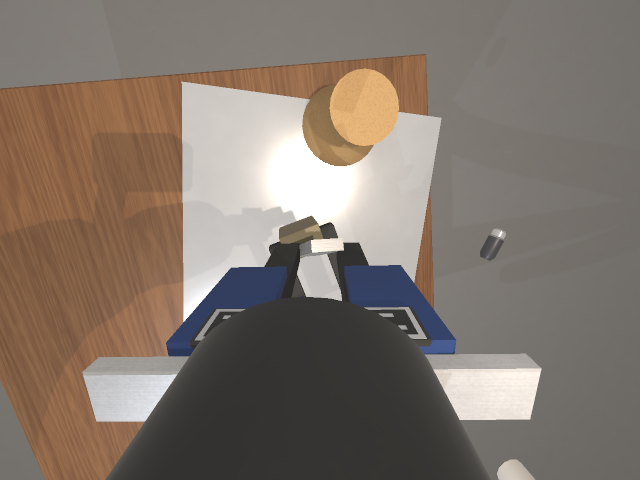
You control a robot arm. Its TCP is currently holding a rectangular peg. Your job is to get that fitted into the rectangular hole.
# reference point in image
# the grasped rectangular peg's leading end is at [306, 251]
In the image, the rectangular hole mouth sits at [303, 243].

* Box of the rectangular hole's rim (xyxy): [291, 235, 315, 251]
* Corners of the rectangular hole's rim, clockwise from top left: [291, 243], [312, 235], [315, 243], [294, 251]
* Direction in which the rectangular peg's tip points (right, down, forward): [-0.28, 0.11, 0.95]
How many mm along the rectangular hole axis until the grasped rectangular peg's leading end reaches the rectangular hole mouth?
Can't tell exactly when looking along the axis: about 7 to 30 mm. A side view would help.
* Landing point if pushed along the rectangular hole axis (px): [303, 243]
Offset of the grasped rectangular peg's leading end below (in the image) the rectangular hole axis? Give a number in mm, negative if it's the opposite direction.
-0.1
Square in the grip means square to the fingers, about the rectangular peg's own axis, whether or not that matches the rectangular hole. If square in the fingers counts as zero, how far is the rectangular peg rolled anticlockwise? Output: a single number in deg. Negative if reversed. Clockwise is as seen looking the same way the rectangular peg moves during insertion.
4
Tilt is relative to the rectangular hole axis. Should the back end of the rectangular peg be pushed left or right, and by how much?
Left, 9°
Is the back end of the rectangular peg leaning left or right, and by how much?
Right, 9°
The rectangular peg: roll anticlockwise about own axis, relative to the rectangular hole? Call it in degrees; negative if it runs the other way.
-19
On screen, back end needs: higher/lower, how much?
Lower, 19°
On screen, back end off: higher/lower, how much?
Higher, 19°
